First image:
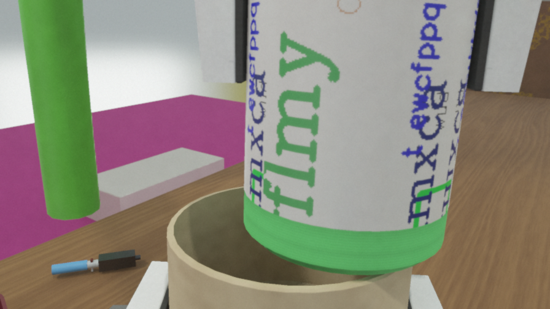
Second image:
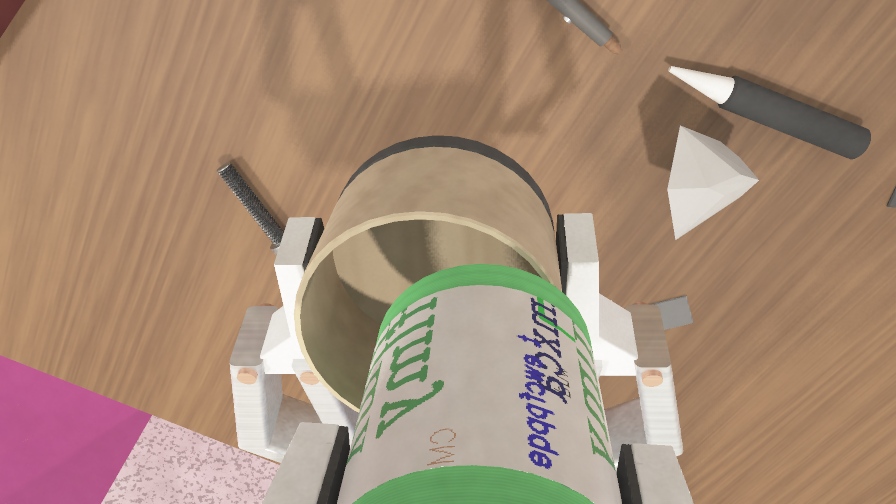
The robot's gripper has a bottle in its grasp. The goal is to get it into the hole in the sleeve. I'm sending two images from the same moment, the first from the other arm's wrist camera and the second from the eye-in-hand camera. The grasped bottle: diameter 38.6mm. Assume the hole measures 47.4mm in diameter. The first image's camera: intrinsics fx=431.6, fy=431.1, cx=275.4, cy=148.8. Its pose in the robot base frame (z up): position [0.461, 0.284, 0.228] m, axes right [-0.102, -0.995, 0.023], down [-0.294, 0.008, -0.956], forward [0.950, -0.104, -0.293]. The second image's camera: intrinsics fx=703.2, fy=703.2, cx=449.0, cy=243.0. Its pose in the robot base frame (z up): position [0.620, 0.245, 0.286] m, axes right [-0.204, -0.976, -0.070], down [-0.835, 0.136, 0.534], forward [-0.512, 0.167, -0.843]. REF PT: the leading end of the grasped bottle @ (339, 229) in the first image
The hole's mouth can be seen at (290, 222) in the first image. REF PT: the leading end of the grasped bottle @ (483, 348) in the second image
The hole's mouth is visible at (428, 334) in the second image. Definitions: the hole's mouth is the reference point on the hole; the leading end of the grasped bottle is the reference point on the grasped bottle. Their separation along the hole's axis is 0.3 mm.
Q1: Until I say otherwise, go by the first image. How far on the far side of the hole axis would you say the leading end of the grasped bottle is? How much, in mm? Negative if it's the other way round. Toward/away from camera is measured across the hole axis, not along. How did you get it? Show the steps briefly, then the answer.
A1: The first image: leading end at (339, 229), hole at (290, 222)
The second image: leading end at (483, 348), hole at (428, 334)
Let g be the gap along the axis, d the offset away from the first image's camera, and s the offset to the right in the first image
s ≈ 10.2 mm
In the first image it looks -0.9 mm out along the axis: 0.91 g + 0.41 d - 0.02 s = -0.9
In the second image it looks 1.0 mm out along the axis: 0.61 g - 0.79 d - 0.1 s = 1.0
Solving: g = 0.3 mm, d = -2.3 mm
=> -2.3
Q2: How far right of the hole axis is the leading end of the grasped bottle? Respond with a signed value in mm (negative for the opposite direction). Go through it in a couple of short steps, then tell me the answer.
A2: Leading end at (339, 229), hole at (290, 222)
Gap along the axis ≈ 0.3 mm
Pushed straight in, it lands at (339, 231)
Its miss has a component of 49.9 px right
Scale that way ≈ 4.91 px/mm
Offset = 49.9 / 4.91 = 10.2 mm
=> 10.2
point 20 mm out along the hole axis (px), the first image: (294, 128)
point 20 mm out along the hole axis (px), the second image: (416, 410)
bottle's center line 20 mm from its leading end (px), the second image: (481, 426)
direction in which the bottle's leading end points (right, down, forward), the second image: [0.06, -0.49, 0.87]
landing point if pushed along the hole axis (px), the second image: (483, 347)
